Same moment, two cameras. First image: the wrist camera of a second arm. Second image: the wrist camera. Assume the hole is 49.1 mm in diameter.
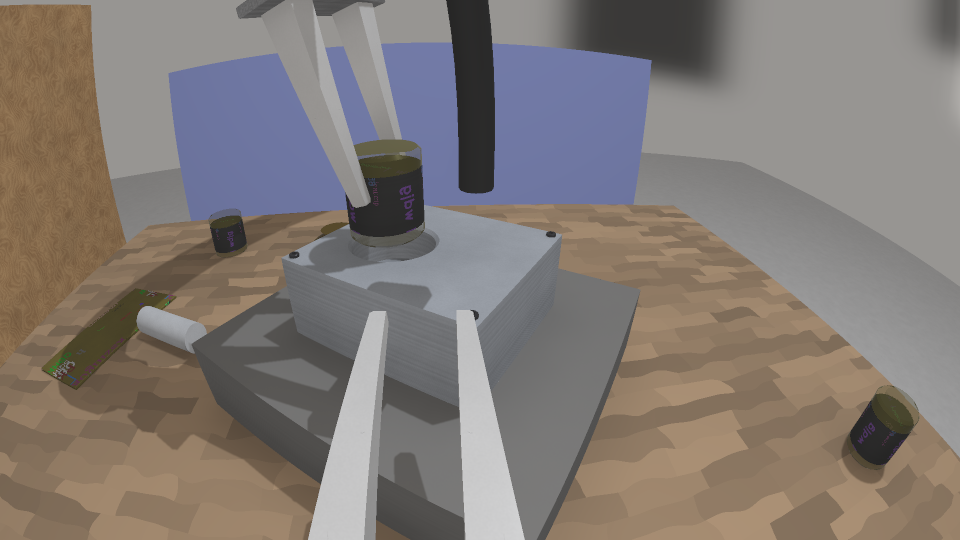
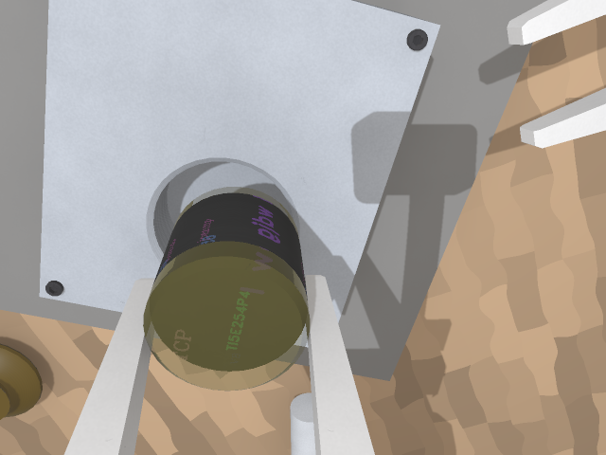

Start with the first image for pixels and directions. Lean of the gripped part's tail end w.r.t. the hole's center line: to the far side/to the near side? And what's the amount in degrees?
2° to the near side

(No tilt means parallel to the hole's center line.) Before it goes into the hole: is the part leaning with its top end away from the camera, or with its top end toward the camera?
toward

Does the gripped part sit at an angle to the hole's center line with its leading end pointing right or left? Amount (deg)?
1° right

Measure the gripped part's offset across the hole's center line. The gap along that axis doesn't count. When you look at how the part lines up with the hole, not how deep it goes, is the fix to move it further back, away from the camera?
Yes

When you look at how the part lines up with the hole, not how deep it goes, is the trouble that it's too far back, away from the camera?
No
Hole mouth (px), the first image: [393, 241]
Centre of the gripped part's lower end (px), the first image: [388, 231]
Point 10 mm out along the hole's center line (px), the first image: [392, 225]
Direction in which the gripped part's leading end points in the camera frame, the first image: [-0.01, 0.86, 0.51]
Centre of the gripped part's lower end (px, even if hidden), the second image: [236, 242]
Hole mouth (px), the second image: [223, 230]
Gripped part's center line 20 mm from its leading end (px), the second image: [233, 274]
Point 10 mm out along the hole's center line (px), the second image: [219, 244]
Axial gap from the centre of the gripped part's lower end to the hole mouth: 7.9 mm
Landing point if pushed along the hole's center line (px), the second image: [238, 232]
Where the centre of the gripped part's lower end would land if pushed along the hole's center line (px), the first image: [388, 244]
